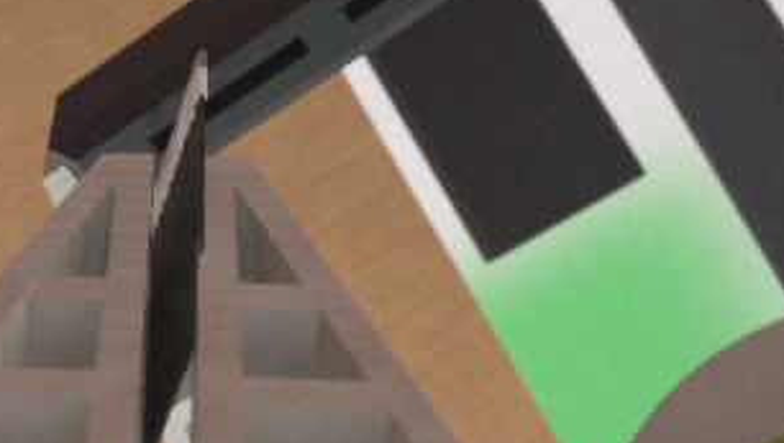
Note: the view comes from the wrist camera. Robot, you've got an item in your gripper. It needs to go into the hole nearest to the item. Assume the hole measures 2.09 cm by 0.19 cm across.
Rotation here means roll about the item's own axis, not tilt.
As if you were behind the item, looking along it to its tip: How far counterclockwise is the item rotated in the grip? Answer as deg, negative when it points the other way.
-14
